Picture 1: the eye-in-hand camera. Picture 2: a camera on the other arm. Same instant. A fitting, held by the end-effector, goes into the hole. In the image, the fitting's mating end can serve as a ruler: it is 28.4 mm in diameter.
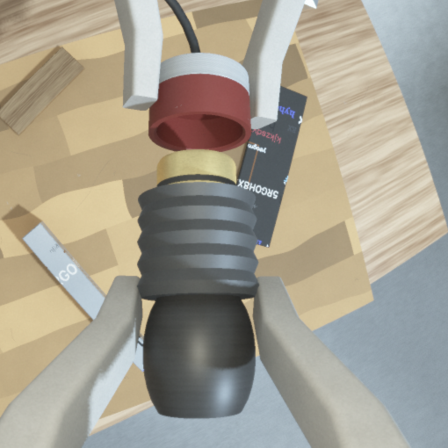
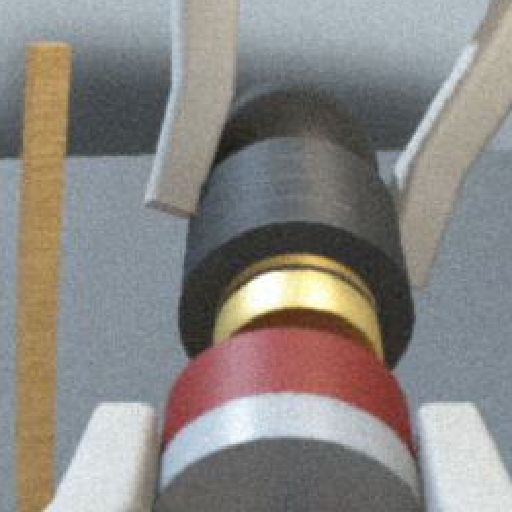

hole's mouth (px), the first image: (199, 134)
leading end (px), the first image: (196, 163)
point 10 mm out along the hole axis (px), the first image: (199, 159)
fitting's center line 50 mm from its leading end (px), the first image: (198, 303)
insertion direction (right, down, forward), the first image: [0.00, -0.97, 0.26]
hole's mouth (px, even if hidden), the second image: (286, 426)
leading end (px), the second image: (297, 372)
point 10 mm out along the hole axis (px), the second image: (286, 386)
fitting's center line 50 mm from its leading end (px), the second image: (292, 217)
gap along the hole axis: 12.2 mm
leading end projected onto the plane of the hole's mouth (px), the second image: (298, 421)
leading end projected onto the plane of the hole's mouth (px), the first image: (196, 132)

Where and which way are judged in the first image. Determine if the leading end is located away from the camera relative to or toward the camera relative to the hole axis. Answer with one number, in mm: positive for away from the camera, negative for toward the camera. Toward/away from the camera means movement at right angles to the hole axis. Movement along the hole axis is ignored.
-1.6

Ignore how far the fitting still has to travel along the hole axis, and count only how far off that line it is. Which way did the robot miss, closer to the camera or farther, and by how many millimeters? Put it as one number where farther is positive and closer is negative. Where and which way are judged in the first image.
-1.6 mm

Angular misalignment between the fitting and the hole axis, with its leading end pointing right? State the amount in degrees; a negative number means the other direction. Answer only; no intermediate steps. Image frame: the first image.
-1

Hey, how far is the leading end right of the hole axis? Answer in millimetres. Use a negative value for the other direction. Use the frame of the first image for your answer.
-1.3

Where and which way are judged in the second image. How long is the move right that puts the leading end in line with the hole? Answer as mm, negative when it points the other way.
-1.8

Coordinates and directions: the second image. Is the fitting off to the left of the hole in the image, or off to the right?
It's off to the right.
